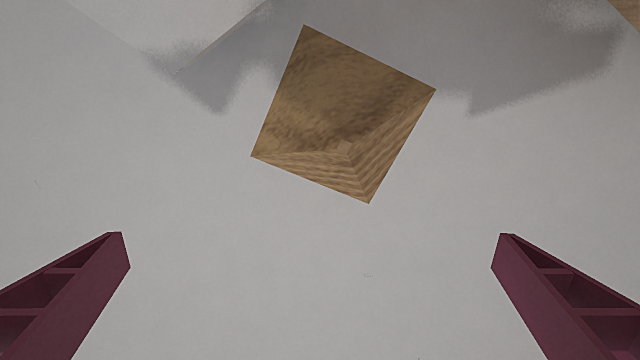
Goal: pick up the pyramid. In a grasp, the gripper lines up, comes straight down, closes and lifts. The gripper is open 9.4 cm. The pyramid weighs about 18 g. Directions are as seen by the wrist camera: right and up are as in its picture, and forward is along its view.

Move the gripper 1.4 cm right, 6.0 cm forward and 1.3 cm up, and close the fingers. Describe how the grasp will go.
It slips out of the fingers as they lift.

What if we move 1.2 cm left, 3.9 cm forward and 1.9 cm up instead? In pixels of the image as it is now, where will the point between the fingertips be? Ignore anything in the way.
(282, 176)
